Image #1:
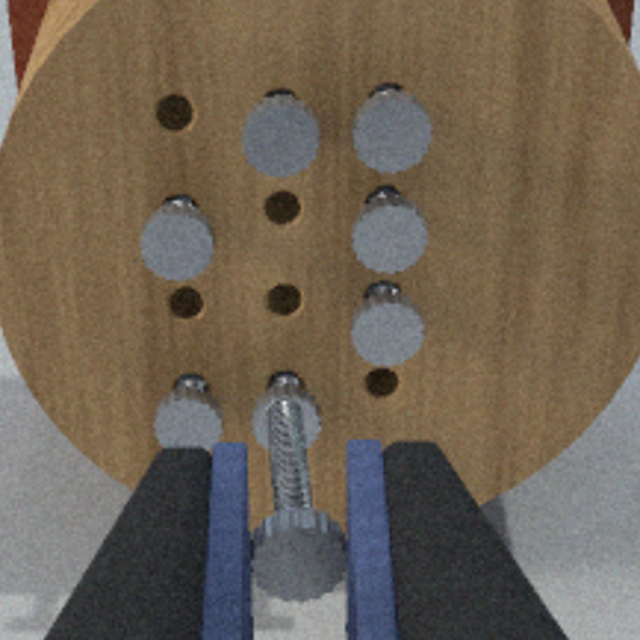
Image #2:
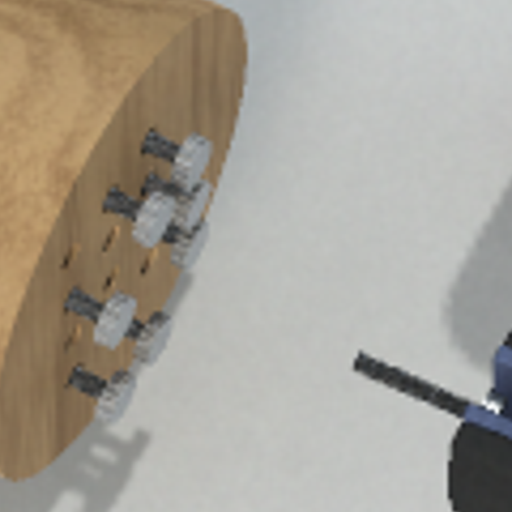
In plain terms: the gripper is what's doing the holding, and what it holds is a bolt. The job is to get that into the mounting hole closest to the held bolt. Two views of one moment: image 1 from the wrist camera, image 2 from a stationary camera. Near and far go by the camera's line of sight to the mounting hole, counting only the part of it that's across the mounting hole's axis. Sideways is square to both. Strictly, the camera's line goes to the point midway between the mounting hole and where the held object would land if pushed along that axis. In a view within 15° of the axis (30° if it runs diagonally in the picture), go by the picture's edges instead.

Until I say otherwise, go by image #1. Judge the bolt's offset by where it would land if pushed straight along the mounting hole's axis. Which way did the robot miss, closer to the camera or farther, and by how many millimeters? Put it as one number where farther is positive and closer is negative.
+1 mm
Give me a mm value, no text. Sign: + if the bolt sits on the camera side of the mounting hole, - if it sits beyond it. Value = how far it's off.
-1
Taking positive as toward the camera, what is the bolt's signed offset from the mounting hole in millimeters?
-1 mm
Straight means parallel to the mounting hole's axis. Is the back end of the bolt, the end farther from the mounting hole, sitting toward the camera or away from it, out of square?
Away from it
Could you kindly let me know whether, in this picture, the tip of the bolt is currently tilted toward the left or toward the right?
The tip is tilted toward the left.
